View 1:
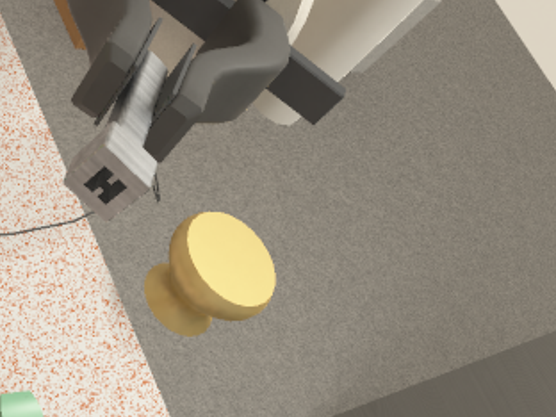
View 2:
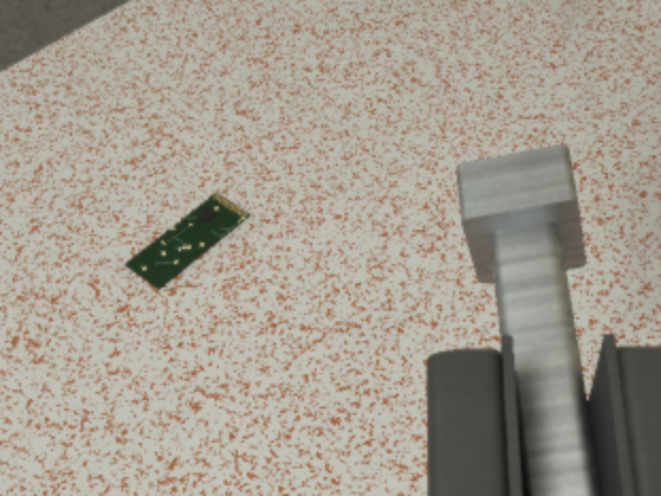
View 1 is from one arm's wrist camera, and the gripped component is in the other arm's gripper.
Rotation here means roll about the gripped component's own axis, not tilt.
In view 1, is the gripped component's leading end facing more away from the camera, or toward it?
toward
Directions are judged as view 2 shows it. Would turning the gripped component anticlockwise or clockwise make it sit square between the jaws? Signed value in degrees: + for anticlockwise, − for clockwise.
-11
